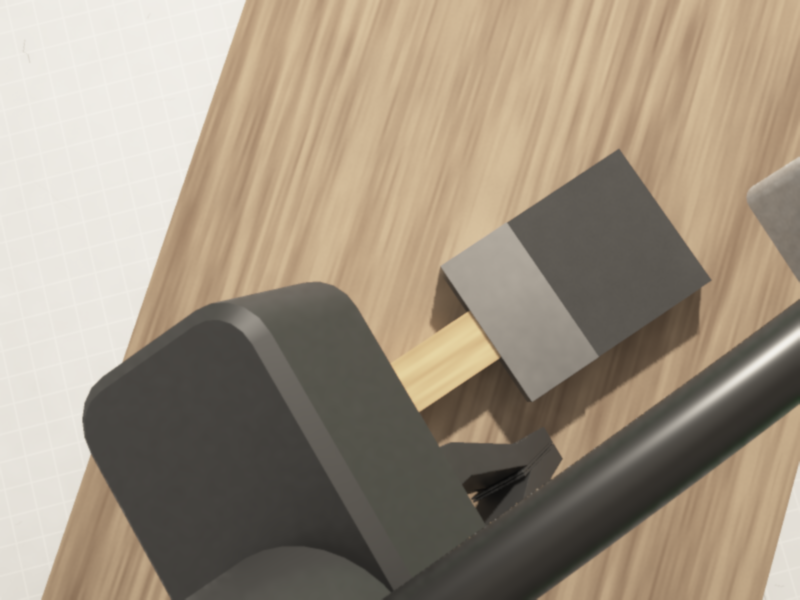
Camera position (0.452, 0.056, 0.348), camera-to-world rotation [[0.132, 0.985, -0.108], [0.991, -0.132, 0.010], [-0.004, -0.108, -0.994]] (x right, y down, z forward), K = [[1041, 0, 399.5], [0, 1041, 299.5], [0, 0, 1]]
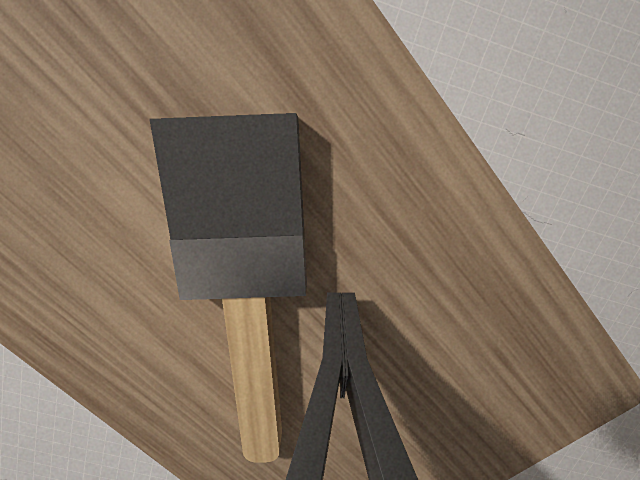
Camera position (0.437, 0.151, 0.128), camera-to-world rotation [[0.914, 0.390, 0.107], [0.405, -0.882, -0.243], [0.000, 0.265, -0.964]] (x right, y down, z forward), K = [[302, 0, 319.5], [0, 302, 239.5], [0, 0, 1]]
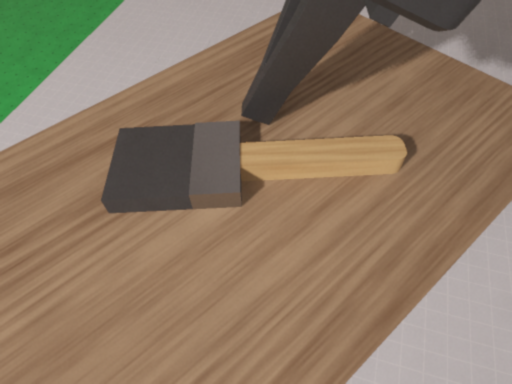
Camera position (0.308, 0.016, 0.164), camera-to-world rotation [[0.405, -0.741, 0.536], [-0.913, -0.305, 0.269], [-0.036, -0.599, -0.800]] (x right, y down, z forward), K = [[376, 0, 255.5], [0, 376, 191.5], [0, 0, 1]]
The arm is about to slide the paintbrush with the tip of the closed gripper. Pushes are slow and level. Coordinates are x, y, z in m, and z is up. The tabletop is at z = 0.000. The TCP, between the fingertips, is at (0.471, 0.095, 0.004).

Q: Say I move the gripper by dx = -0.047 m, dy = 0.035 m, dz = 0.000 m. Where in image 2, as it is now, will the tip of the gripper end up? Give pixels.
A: (270, 191)

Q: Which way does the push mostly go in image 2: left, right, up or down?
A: up

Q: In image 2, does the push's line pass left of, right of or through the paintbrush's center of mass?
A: Right of it

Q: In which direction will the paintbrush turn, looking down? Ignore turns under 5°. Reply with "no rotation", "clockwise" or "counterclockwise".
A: counterclockwise
